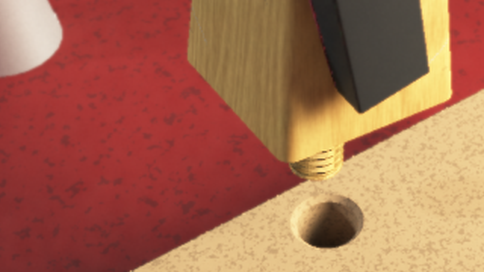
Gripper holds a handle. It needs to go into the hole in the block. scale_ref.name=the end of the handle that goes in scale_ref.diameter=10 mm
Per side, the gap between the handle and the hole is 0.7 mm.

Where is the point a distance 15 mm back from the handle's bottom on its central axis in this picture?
[316, 96]

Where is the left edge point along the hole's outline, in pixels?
[296, 223]

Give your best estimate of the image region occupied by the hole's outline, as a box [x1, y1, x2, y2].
[296, 198, 358, 244]

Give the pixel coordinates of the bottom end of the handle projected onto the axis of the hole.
[323, 179]

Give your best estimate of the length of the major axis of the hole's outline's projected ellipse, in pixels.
62

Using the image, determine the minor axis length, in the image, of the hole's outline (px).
46

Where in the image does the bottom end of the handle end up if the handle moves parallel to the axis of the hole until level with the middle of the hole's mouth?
[319, 205]

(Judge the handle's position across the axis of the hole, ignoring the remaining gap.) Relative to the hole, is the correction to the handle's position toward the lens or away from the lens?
Toward the lens

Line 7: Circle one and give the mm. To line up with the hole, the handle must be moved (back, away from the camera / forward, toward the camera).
Forward, toward the camera, 4.0 mm

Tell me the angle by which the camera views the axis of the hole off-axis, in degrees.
41

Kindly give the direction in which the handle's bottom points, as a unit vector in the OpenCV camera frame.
[-0.03, 0.66, 0.75]

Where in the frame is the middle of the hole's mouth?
[327, 221]

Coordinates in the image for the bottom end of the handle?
[315, 163]

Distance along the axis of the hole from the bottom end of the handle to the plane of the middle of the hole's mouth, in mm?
11.3 mm

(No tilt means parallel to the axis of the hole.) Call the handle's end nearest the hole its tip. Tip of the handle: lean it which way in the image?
Right

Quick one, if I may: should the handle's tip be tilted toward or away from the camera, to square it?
Away

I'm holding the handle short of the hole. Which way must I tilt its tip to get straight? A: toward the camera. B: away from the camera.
B
